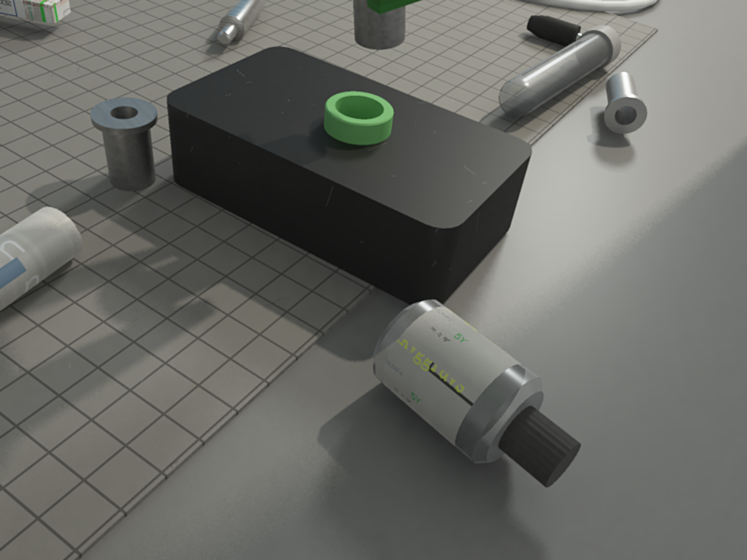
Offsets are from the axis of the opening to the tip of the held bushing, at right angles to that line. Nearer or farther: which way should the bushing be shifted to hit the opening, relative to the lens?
Nearer

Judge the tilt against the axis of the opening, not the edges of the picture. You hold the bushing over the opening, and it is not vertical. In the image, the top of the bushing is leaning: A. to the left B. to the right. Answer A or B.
A

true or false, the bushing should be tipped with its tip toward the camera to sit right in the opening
true

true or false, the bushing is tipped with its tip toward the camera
false

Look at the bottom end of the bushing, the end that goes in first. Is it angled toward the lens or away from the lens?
away

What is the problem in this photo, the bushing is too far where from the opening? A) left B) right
B

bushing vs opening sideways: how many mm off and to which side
3 mm, right

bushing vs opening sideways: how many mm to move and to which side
3 mm, left
